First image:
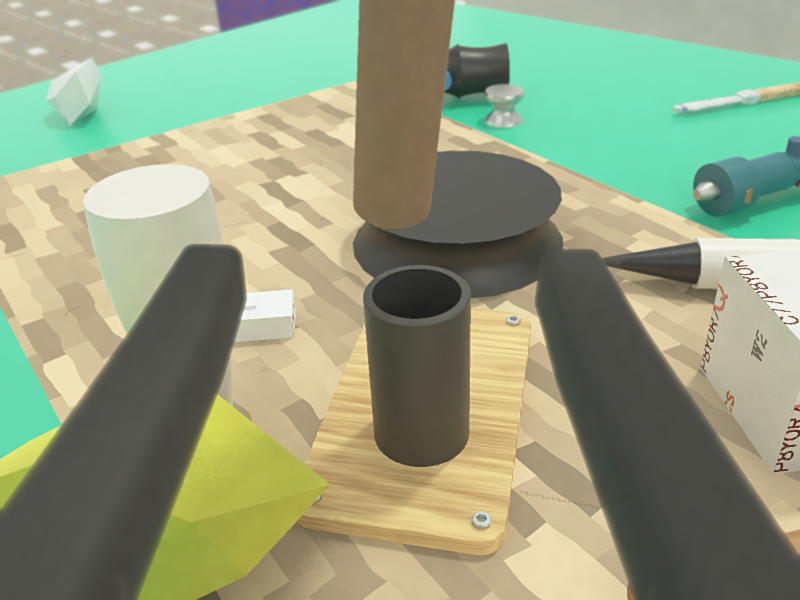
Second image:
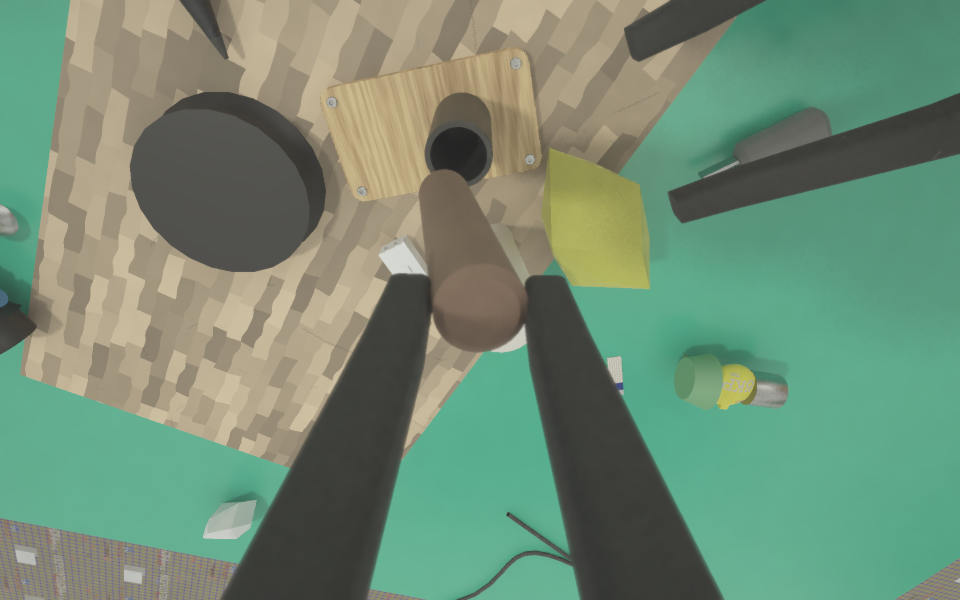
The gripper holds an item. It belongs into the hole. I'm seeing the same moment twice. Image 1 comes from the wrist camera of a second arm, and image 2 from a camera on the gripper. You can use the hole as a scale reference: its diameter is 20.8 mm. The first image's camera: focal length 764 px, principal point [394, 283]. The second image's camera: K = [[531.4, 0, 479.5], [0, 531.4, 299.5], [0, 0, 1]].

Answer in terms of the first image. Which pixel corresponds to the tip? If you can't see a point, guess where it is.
[391, 210]
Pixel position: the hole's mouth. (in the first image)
[416, 292]
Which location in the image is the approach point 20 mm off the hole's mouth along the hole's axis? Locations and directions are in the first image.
[413, 215]
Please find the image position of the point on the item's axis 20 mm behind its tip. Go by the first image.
[396, 135]
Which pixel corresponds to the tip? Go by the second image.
[444, 194]
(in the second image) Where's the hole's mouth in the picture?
[458, 155]
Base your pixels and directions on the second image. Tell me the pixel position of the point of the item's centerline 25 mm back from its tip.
[449, 212]
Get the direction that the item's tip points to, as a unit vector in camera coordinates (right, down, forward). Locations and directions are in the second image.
[-0.13, -0.40, 0.91]
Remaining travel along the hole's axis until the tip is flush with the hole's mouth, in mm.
17.7 mm
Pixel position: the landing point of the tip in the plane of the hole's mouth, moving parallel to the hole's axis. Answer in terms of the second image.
[446, 175]
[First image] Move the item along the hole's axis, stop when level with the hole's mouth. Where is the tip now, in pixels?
[394, 276]
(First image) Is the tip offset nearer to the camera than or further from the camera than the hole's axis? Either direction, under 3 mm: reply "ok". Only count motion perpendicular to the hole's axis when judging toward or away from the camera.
Further
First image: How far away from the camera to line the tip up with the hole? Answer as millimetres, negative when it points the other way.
-7.3
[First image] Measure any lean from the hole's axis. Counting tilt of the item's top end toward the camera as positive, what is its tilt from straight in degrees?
11.2°
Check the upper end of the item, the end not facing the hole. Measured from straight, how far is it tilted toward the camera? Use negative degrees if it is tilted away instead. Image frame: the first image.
11.2°
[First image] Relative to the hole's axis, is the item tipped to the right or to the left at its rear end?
Right
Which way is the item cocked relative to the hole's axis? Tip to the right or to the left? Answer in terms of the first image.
Left
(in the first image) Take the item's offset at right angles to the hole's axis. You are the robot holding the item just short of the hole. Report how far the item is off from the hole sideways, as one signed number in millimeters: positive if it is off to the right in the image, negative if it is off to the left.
-5.0 mm
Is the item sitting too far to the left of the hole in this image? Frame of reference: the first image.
Yes
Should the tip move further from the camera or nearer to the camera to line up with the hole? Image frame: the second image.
Nearer
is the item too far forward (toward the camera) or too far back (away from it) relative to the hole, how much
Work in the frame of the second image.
too far back, 8.2 mm
